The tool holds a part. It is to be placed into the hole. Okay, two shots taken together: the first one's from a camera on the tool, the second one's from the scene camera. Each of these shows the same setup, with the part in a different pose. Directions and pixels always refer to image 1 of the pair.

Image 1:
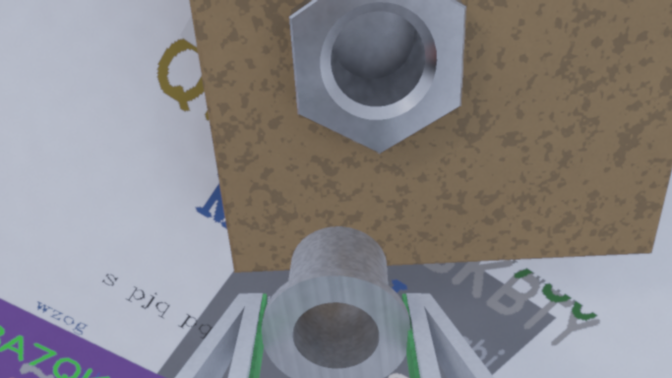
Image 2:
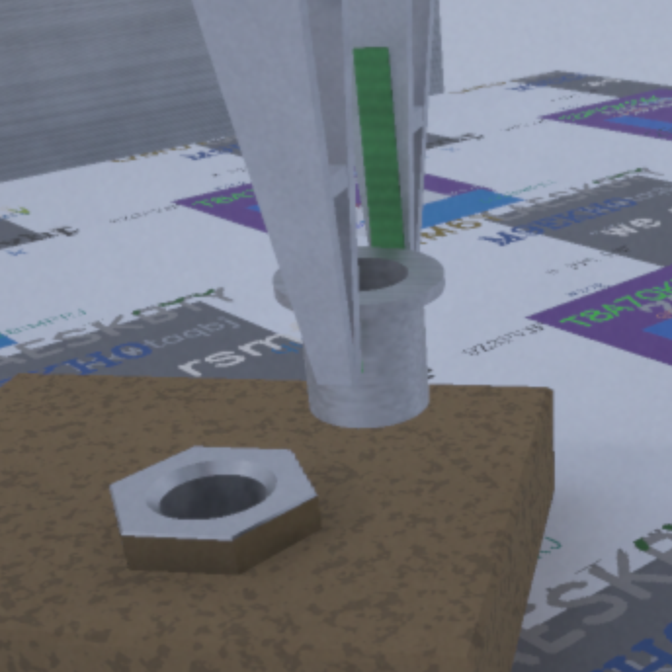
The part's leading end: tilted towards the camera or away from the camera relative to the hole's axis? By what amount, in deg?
1 deg towards

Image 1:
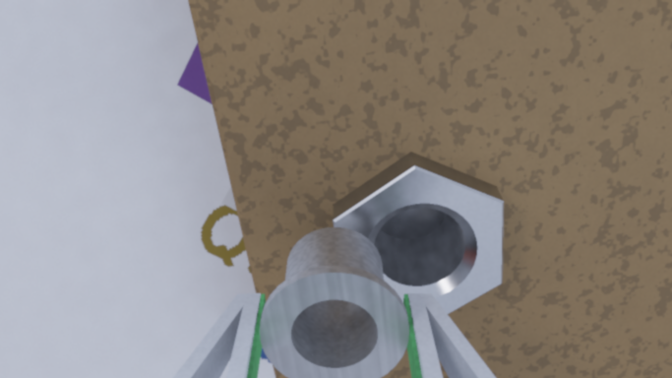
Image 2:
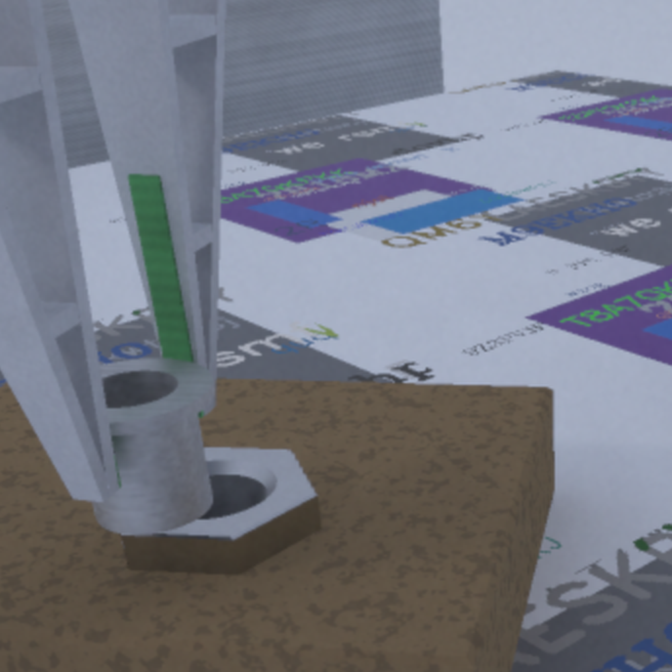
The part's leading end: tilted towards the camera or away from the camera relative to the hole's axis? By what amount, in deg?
0 deg

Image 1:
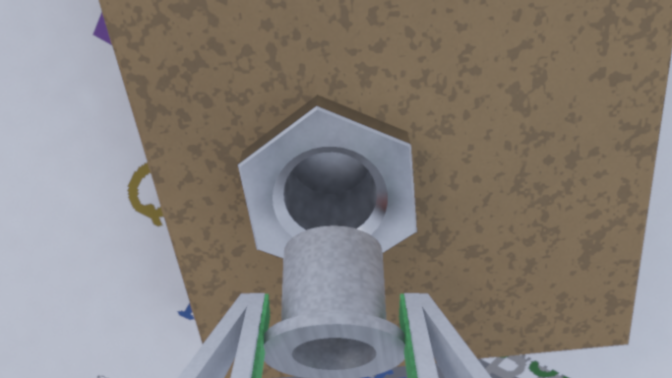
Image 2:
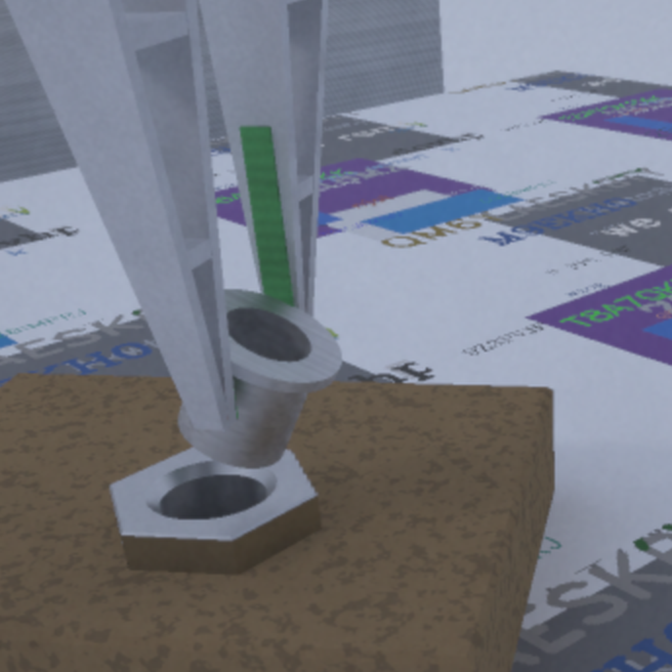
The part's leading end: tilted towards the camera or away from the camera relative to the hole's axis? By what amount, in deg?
27 deg towards
